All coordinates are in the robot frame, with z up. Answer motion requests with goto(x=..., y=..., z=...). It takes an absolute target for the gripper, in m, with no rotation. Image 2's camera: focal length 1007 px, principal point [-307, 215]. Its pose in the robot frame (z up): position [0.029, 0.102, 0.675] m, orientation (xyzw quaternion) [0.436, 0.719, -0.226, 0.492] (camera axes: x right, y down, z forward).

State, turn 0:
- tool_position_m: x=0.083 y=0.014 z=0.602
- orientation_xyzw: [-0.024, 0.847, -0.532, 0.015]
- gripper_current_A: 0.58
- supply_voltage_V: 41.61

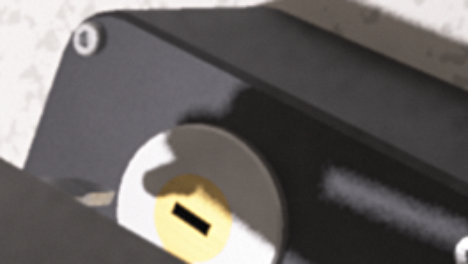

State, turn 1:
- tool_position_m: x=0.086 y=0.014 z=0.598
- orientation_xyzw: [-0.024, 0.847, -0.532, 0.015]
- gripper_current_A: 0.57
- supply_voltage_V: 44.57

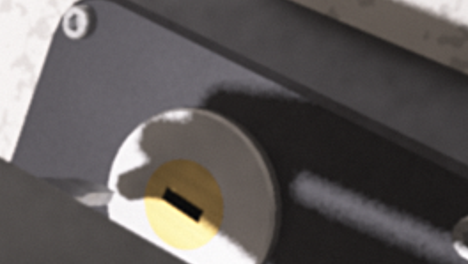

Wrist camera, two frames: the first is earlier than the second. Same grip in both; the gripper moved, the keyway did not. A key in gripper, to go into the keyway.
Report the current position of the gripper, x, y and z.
x=0.086 y=0.014 z=0.598

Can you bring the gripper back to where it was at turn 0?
goto(x=0.083, y=0.014, z=0.602)
